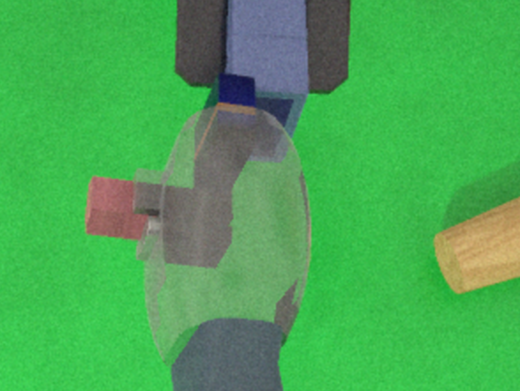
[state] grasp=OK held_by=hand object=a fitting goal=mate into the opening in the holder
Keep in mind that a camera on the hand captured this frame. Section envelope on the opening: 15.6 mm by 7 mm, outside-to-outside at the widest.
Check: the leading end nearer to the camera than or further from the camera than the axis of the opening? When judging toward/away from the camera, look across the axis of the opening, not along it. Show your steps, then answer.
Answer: Leading end at [223, 101], opening at [260, 128]
Gap along the axis ≈ 0.1 mm
Pushed straight in, it lands at [223, 100]
Its miss has a component of 28.3 px nearer to the camera
Scale that way ≈ 3.93 px/mm
Offset = 28.3 / 3.93 = 7.2 mm
Answer: Nearer
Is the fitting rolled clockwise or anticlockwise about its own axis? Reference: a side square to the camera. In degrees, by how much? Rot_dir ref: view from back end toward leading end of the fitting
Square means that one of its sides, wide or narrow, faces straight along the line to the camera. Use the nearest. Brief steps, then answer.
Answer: Across its leading end, its midline runs from [206, 99] to [240, 104]
Square to the camera, that would run from [206, 101] to [240, 101]
So it's rolled about 15° clockwise
Answer: Clockwise, 15°
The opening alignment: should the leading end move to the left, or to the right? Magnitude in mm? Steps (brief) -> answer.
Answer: Leading end at [223, 101], opening at [260, 128]
Gap along the axis ≈ 0.1 mm
Pushed straight in, it lands at [223, 100]
Its miss has a component of 36.3 px to the left
Scale that way ≈ 6.96 px/mm
Offset = 36.3 / 6.96 = 5.2 mm
Answer: Right, 5.2 mm
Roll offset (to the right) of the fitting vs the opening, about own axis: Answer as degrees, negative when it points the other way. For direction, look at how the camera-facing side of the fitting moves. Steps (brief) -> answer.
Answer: Across its leading end, its midline runs from [206, 99] to [240, 104]
Matched to the opening, that would run from [206, 100] to [240, 102]
So it's rolled about 7° to the right
Answer: 7
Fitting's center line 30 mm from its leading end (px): [223, 299]
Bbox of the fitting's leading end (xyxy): [196, 71, 253, 128]
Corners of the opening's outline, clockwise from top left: [244, 96], [294, 99], [274, 157], [229, 154]
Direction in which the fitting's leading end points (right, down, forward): [0.02, -0.93, 0.37]
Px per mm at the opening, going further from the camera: 3.7
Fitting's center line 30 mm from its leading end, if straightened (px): [223, 299]
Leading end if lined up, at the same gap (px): [260, 129]
